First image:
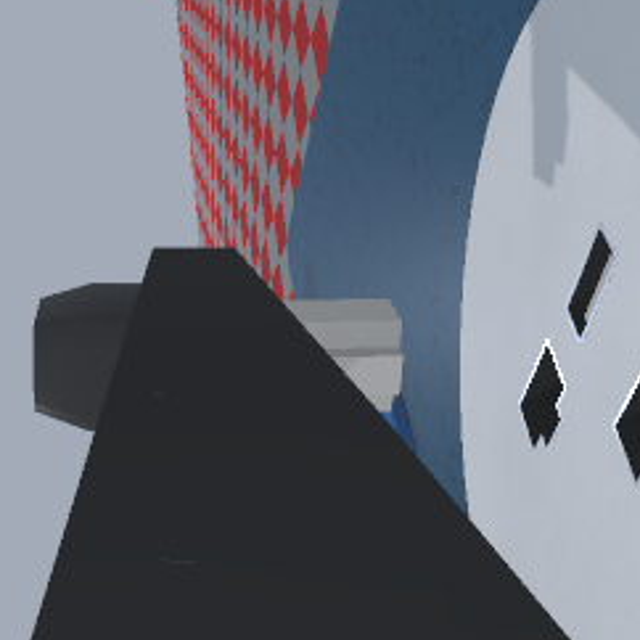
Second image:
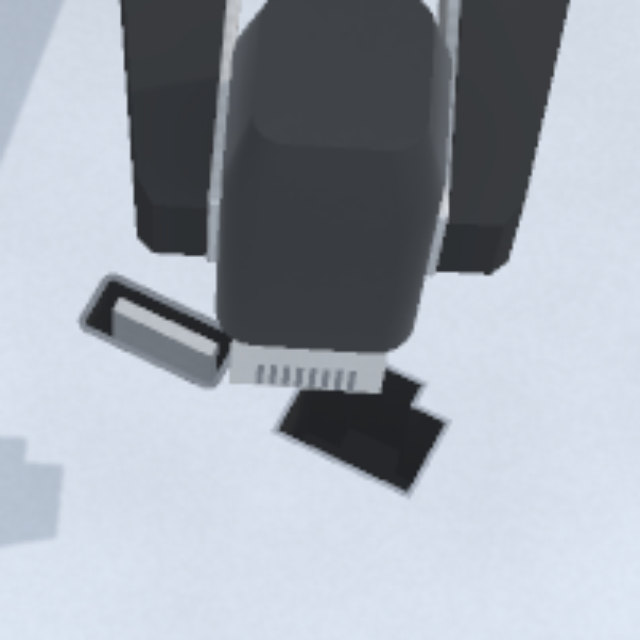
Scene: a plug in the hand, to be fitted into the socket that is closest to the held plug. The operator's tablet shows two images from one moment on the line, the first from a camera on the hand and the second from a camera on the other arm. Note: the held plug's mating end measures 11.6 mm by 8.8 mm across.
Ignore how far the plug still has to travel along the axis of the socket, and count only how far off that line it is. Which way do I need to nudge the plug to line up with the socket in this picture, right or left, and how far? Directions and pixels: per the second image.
Right, 5.3 mm
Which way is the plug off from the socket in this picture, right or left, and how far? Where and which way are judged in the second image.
Left, 5.3 mm
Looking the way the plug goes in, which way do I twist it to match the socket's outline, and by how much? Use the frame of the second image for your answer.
Clockwise, 23°
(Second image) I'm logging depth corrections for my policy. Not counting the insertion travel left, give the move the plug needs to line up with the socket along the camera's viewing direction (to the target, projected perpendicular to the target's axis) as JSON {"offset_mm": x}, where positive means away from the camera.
{"offset_mm": 2.9}
